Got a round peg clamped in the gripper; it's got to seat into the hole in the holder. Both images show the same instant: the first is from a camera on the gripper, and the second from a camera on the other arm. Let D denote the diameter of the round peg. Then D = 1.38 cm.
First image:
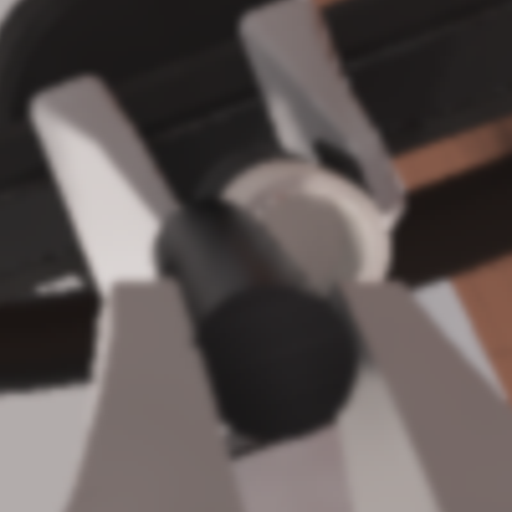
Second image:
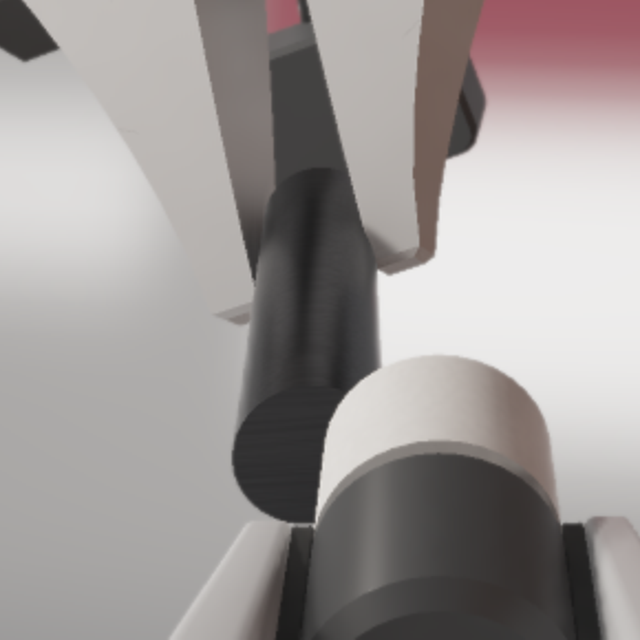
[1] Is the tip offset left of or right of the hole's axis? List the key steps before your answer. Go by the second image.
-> Tip at (309,455), hole at (438,454)
Gap along the axis ≈ 6.7 mm
Pushed straight in, it lands at (301,512)
Its miss has a component of 132.0 px left
Scale that way ≈ 11.96 px/mm
Offset = 132.0 / 11.96 = 11.0 mm
Final answer: left

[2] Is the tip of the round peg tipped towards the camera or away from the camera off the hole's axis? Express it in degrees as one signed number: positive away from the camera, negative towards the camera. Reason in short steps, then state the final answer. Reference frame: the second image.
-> Tip at (309,455)
30 mm back along its center line: (317,281)
If it were straight, that would be at (336,268)
The difference has a component of 13.3 px away from the camera
At about 7.95 px/mm, that's 13.3 / 7.95 = 1.7 mm
Its rear end leans asin(1.7 / 30) = 3° that way, so its tip points towards the camera
Final answer: -3

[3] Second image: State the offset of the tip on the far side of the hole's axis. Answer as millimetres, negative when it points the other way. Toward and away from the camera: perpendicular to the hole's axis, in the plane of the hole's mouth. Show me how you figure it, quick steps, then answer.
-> The second image: tip at (309,455), hole at (438,454)
The first image: tip at (211,255), hole at (307,251)
Let g be the gap along the axis, d the offset away from the second image's camera, and s the offset to the right in the second image
s ≈ -11.0 mm
In the second image it looks 0.0 mm out along the axis: 0.63 g - 0.77 d - 0.06 s = 0.0
In the first image it looks -7.5 mm out along the axis: 0.33 g - 0.86 d + 0.39 s = -7.5
Solving: g = 6.6 mm, d = 6.3 mm
Final answer: 6.3

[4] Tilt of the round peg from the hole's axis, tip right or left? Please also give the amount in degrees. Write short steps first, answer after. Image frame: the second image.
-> Tip at (309,455)
30 mm back along its center line: (317,281)
If it were straight, that would be at (336,268)
The difference has a component of 18.0 px left
At about 8.88 px/mm, that's 18.0 / 8.88 = 2.0 mm
Its rear end leans asin(2.0 / 30) = 4° that way, so its tip points right
Final answer: 4° right
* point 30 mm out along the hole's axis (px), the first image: (390,318)
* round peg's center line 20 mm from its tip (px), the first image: (234,295)
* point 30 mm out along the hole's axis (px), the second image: (437,257)
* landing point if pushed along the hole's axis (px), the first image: (200,243)
